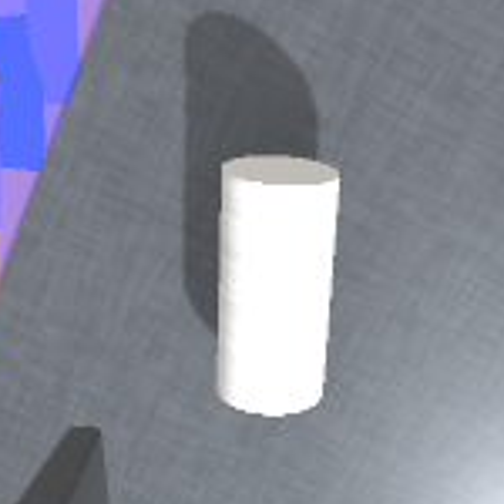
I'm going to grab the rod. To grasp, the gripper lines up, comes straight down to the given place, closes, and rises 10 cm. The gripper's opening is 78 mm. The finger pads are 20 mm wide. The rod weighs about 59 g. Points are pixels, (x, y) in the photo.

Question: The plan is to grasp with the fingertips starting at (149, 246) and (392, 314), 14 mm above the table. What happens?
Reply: It's held firmly, and lifts cleanly.
